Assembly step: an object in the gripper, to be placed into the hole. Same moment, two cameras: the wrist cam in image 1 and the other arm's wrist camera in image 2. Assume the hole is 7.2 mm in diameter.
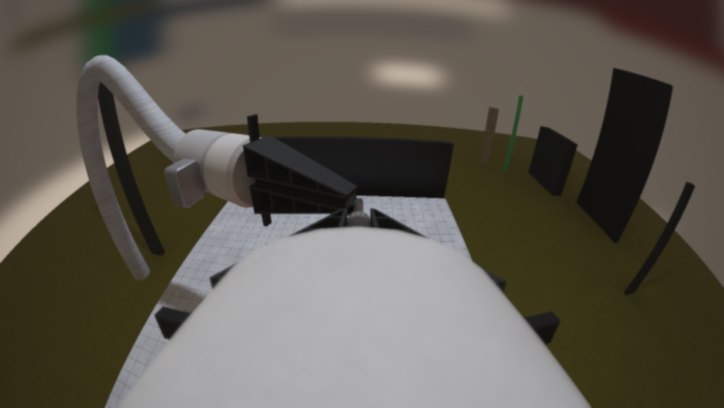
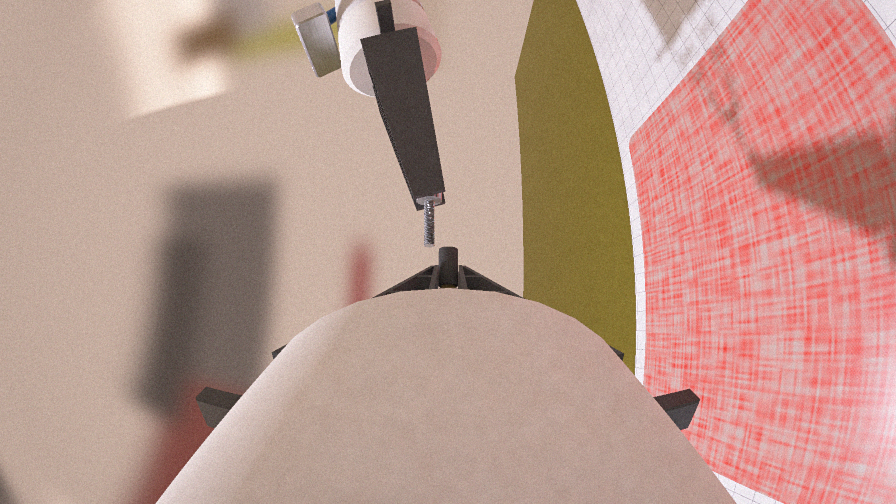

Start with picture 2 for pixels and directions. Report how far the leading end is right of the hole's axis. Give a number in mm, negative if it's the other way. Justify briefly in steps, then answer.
Leading end at (429, 246), hole at (448, 249)
Gap along the axis ≈ 3.6 mm
Pushed straight in, it lands at (429, 252)
Its miss has a component of 19.1 px left
Scale that way ≈ 1.92 px/mm
Offset = 19.1 / 1.92 = 9.9 mm
=> -9.9
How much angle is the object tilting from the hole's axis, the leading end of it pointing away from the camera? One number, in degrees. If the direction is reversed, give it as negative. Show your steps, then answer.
Leading end at (429, 246)
20 mm back along its center line: (429, 210)
If it were straight, that would be at (430, 212)
The difference has a component of 1.5 px toward the camera
At about 0.81 px/mm, that's 1.5 / 0.81 = 1.9 mm
Its tail end leans asin(1.9 / 20) = 5° that way, so its leading end points away from the camera
=> 5
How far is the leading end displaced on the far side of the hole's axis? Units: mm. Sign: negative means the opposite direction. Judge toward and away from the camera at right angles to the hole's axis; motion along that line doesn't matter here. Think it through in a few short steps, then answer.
Picture 2: leading end at (429, 246), hole at (448, 249)
Picture 1: leading end at (358, 201), hole at (352, 211)
Let g be the gap along the axis, d the offset away from picture 2's camera, and s the offset to the right in picture 2
s ≈ -9.9 mm
In picture 2 it looks 1.9 mm out along the axis: 0.94 g - 0.34 d - 0.01 s = 1.9
In picture 1 it looks 5.5 mm across the axis (right is positive): 1.0 d - 0.09 s = 5.5
Solving: g = 3.6 mm, d = 4.6 mm
=> 4.6
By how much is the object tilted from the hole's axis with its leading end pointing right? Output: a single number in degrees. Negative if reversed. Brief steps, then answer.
Leading end at (429, 246)
20 mm back along its center line: (429, 210)
If it were straight, that would be at (430, 212)
The difference has a component of 1.0 px left
At about 1.81 px/mm, that's 1.0 / 1.81 = 0.6 mm
Its tail end leans asin(0.6 / 20) = 2° that way, so its leading end points right
=> 2
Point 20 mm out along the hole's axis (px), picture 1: (354, 226)
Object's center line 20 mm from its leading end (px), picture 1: (358, 215)
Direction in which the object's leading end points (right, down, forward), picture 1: [0.00, -0.47, 0.88]
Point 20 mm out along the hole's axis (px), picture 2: (448, 214)
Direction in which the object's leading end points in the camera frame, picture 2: [0.02, 0.97, -0.26]
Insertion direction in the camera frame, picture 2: [0.00, 0.94, -0.35]
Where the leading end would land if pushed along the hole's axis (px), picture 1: (358, 198)
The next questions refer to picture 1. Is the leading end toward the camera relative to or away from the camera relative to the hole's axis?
Toward
